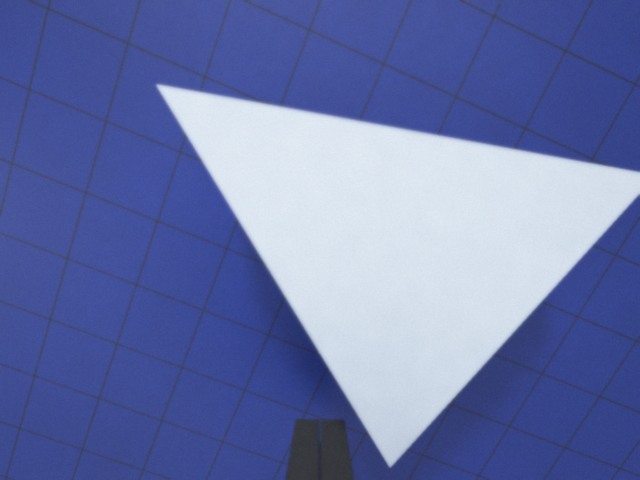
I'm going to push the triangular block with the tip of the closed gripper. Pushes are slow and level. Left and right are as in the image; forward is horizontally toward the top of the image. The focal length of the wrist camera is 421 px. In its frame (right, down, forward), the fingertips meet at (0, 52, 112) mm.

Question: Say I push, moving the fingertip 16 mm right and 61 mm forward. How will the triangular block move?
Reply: It slides, and turns counterclockwise by about 35° (seen from above).
